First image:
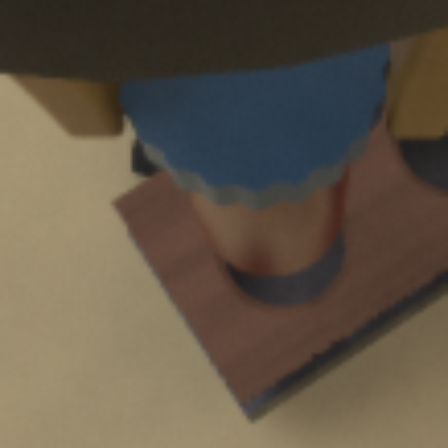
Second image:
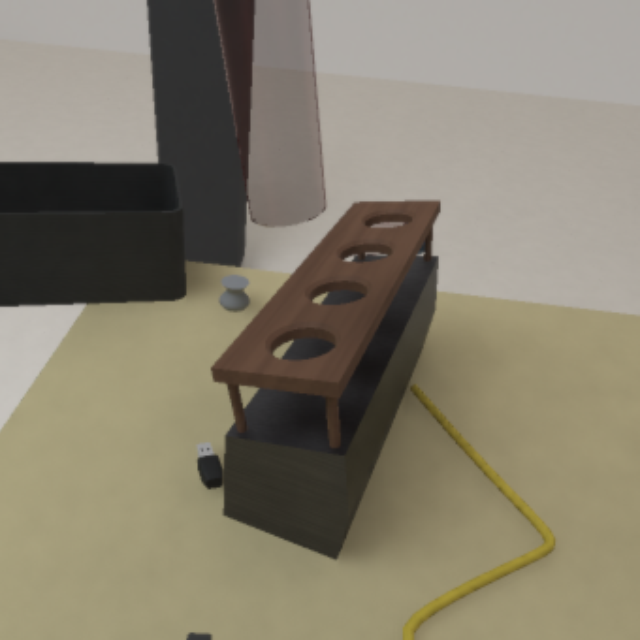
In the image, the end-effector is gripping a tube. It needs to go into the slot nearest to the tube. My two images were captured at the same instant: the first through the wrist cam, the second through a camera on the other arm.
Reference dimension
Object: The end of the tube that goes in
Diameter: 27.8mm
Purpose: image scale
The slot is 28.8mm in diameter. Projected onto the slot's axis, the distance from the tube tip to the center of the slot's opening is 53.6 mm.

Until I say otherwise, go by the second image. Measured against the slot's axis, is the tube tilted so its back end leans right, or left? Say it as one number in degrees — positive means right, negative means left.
-0.7
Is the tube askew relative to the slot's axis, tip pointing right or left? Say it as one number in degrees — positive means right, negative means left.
0.7
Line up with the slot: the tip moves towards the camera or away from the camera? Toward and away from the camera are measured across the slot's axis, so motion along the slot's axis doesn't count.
away
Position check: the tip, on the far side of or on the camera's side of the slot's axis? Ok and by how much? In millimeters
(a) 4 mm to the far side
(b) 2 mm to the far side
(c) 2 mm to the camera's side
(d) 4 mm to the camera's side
d
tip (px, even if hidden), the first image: (271, 205)
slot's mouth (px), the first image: (283, 244)
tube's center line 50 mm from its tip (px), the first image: (261, 129)
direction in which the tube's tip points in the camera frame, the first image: [0.00, 0.22, 0.98]
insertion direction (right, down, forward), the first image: [-0.01, 0.21, 0.98]
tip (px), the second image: (288, 214)
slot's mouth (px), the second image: (302, 340)
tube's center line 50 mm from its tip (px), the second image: (267, 45)
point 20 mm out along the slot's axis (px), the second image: (297, 296)
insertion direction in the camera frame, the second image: [0.15, 0.75, 0.64]
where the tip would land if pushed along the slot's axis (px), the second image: (303, 344)
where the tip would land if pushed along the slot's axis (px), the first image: (275, 256)
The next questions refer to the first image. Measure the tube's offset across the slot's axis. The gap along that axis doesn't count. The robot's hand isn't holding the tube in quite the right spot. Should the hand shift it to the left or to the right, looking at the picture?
It should shift it to the right.
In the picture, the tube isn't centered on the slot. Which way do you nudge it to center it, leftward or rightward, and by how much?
Rightward, 2 mm
